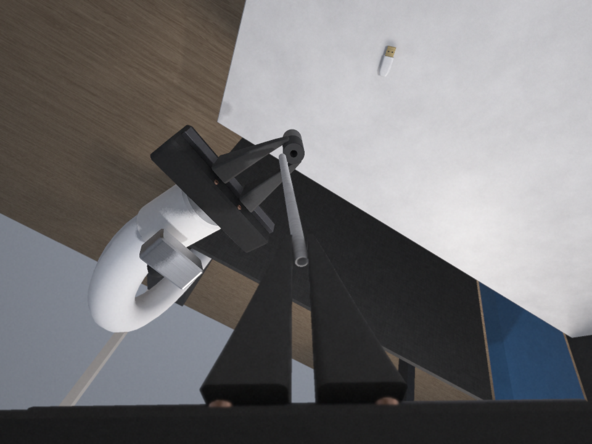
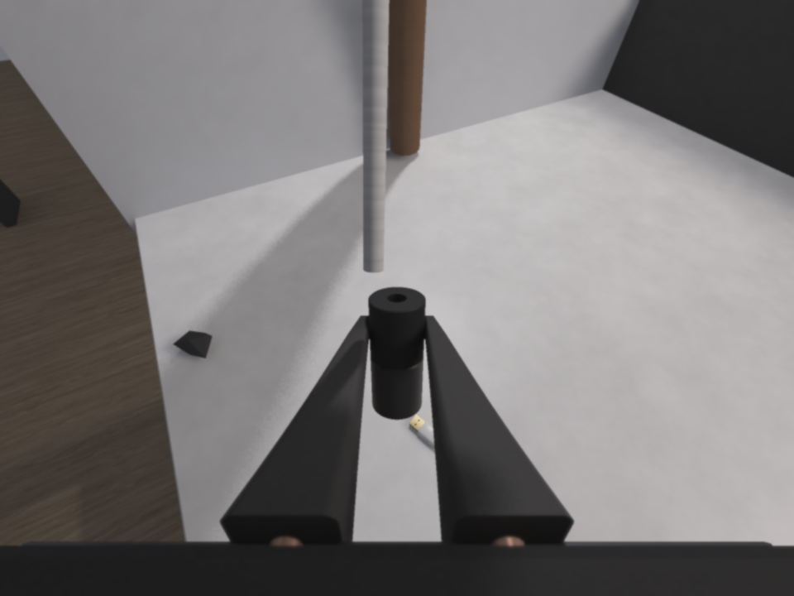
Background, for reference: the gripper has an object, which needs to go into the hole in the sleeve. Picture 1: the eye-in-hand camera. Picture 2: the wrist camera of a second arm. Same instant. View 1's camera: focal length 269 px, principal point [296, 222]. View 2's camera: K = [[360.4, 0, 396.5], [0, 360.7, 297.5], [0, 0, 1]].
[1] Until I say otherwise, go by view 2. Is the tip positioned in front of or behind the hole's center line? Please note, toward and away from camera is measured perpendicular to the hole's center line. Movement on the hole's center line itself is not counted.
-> In front
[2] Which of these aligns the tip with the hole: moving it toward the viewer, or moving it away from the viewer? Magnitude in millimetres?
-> Away, 7.2 mm
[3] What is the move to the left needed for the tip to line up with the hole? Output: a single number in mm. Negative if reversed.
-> -7.4
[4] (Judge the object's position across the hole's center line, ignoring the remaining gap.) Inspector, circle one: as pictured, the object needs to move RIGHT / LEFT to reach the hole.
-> Right
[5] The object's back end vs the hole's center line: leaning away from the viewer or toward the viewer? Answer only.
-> Away
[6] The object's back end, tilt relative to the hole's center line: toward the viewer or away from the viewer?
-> Away
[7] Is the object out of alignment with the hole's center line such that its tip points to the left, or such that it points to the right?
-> Left
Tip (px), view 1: [282, 157]
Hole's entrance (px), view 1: [293, 153]
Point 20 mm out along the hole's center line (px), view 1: [294, 161]
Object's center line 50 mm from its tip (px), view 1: [287, 181]
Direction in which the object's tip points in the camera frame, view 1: [-0.11, -0.55, 0.83]
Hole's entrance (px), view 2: [397, 298]
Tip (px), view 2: [373, 269]
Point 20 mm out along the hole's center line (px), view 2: [397, 241]
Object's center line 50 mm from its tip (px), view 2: [375, 80]
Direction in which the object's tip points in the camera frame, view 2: [-0.03, 0.92, 0.38]
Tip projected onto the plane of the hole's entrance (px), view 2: [374, 308]
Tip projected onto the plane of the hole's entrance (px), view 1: [282, 151]
